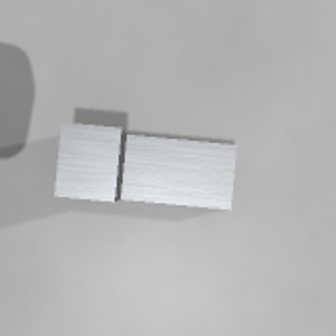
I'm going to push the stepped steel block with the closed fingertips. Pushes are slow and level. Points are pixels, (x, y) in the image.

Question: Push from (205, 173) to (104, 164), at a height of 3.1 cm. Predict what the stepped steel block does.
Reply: It slides along with almost no turn.
